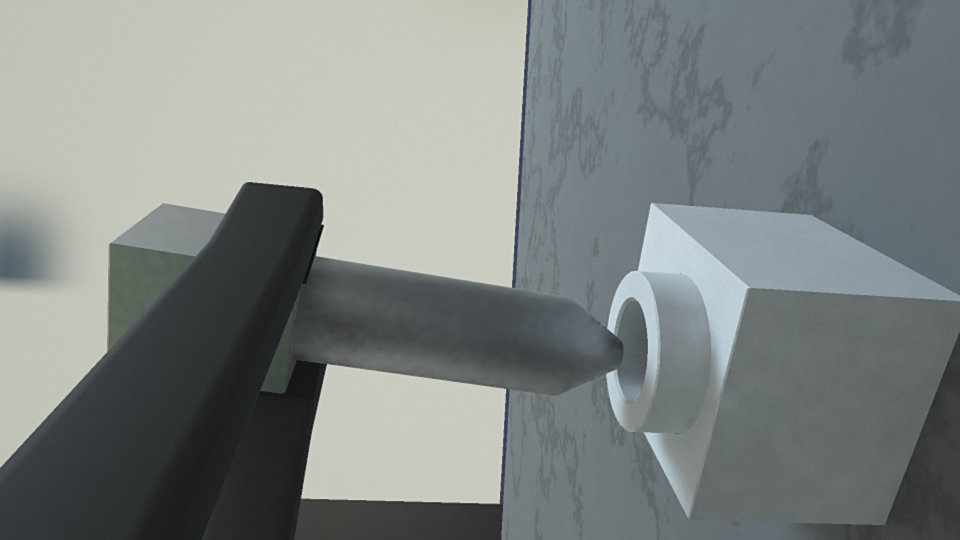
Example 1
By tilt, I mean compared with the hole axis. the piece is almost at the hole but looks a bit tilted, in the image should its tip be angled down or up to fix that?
its tip should be angled up.
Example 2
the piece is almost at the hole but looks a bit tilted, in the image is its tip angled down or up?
its tip is angled down.
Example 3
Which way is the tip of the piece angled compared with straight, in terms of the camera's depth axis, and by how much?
Away from the camera, 3°
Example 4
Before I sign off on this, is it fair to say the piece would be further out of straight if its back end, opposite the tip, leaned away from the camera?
No
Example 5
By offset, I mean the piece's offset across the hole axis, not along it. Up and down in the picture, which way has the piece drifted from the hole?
Down
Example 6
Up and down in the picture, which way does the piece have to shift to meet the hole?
Up
